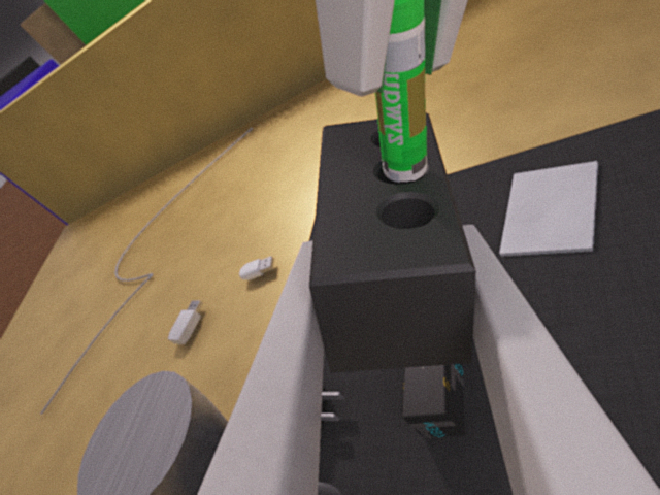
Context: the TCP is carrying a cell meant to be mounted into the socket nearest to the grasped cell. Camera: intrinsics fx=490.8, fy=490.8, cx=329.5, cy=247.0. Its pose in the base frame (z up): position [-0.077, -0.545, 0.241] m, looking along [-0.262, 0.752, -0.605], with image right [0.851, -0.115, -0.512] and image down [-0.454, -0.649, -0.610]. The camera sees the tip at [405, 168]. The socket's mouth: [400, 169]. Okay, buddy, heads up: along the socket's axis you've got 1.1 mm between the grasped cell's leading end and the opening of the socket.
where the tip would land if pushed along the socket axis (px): [405, 172]

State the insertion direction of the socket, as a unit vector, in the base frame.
[-0.38, -0.04, -0.92]

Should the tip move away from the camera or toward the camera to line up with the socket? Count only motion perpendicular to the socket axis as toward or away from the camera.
away

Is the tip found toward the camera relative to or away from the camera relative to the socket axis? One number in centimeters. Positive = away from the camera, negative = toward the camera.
-0.16

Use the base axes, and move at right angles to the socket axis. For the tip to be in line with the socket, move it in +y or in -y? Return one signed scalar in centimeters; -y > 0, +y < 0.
-0.18

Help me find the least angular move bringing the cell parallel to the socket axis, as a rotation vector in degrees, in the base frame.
[-11, 2, 4]
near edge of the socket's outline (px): [401, 181]

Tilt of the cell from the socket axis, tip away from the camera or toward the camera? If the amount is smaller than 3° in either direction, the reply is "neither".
away

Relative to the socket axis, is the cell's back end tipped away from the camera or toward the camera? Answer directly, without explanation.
toward
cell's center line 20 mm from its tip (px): [400, 98]
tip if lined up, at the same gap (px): [400, 165]
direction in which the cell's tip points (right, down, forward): [0.17, 0.62, 0.77]
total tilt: 12°
